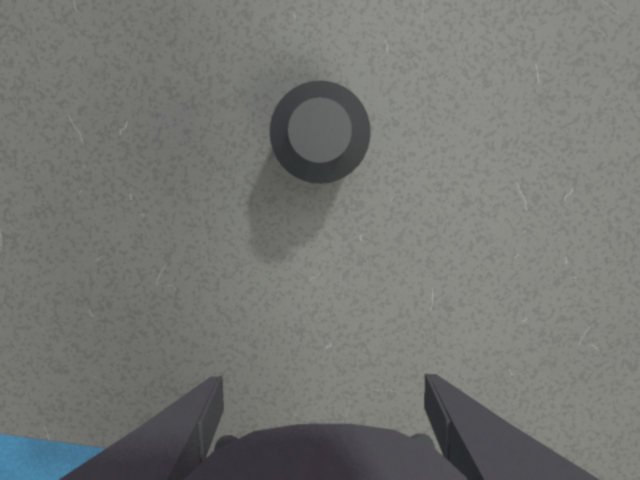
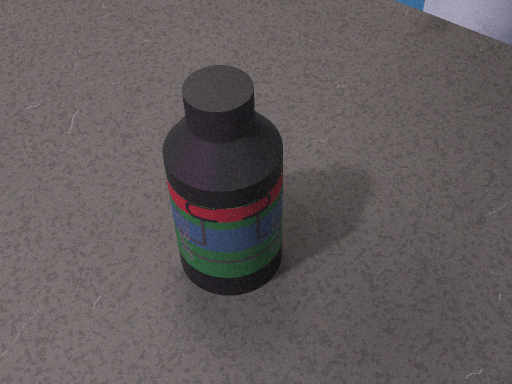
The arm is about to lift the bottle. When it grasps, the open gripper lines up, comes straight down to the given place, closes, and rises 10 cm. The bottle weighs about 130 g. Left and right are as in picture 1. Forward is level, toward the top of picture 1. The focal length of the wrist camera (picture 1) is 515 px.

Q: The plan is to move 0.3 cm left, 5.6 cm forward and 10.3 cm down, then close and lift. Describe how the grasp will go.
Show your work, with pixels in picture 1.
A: Open fingertips: [252, 190] and [379, 188]
Their height above the table: 8.4 cm
Way in: clear.
Between the pads: nothing. They close 0.4 cm to the side of it.
Answer: The fingers miss it, and close on air.

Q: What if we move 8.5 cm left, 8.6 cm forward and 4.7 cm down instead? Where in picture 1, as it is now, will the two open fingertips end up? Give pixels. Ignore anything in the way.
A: [13, 119] and [180, 117]

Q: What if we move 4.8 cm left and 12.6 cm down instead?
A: [179, 287] and [292, 286]

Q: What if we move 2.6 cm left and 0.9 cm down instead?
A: [150, 379] and [340, 377]

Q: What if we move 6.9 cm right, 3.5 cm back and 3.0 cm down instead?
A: [421, 441] and [585, 439]
